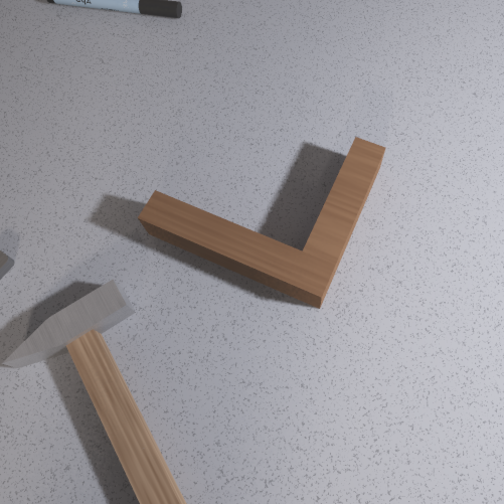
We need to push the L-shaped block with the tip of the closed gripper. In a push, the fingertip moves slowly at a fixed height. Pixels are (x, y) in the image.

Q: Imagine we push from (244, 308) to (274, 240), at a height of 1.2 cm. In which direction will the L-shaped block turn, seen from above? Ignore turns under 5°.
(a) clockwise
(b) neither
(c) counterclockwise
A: b
